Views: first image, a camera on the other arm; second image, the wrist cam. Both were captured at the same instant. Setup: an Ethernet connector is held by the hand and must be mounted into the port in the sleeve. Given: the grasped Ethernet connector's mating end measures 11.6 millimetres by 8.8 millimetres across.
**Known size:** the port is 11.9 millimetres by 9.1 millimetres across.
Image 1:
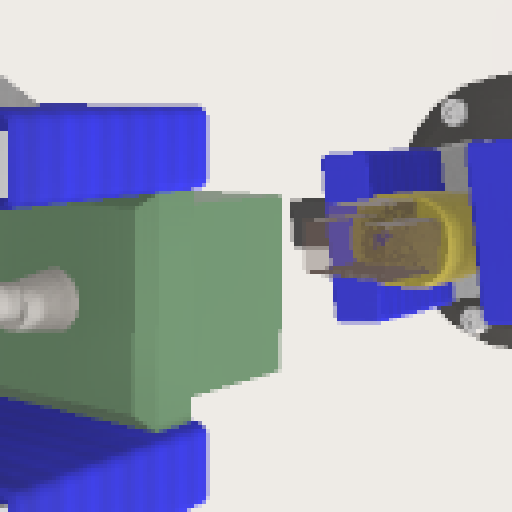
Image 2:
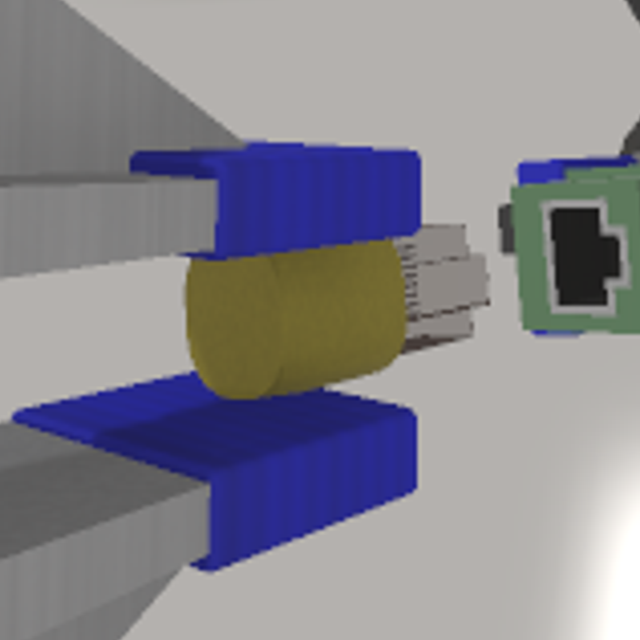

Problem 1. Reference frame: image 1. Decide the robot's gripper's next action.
It's lined up and straight, so slide it straight in.
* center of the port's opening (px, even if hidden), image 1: (206, 273)
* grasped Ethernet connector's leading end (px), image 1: (343, 250)
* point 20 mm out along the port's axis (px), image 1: (304, 257)
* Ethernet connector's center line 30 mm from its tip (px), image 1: (446, 232)
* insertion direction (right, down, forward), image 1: [-0.65, -0.02, -0.76]
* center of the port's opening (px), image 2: (578, 256)
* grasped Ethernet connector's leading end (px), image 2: (444, 279)
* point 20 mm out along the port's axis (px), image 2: (491, 272)
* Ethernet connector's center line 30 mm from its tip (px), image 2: (252, 313)
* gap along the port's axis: 29.4 mm
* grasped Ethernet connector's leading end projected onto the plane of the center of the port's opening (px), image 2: (578, 255)
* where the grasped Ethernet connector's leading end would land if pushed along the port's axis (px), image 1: (207, 274)
